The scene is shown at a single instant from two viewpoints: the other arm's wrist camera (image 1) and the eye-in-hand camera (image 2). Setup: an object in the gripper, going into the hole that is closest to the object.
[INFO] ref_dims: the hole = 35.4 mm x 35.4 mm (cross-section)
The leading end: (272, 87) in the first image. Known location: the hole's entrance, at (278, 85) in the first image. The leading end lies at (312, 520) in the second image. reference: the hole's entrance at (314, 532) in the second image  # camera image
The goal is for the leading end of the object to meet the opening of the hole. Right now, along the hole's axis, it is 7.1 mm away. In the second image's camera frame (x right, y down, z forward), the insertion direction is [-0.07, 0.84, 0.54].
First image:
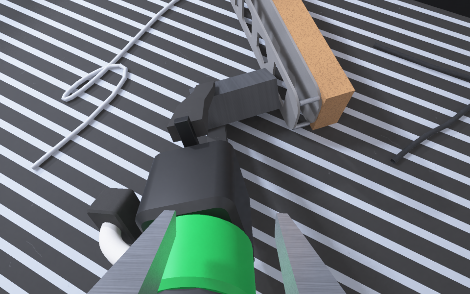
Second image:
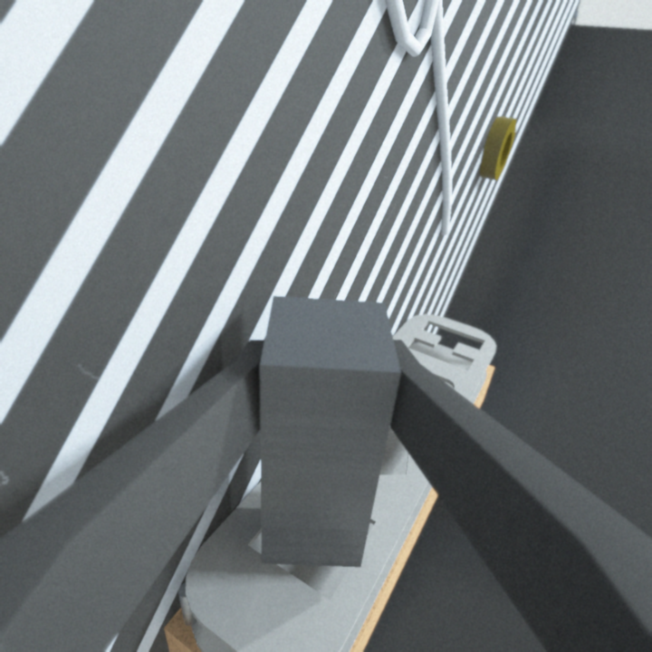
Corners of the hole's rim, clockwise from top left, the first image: (274, 61), (287, 88), (282, 107), (271, 82)
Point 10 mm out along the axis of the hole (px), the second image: (315, 516)
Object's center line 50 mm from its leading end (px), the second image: (321, 423)
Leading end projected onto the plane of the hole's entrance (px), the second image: (311, 531)
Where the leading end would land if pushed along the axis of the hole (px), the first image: (278, 86)
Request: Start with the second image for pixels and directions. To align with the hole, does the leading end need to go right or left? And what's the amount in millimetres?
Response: Right, 1.1 mm
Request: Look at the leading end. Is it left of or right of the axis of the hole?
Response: Left
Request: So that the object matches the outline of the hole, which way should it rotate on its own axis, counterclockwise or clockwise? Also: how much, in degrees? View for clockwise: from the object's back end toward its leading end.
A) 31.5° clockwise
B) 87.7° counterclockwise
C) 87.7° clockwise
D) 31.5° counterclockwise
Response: A
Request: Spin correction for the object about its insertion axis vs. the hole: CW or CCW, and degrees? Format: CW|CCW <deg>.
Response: CW 31.5
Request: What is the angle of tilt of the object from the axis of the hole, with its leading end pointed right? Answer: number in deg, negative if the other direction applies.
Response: 0.0
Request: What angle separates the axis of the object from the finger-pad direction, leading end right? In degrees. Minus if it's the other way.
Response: -4.2
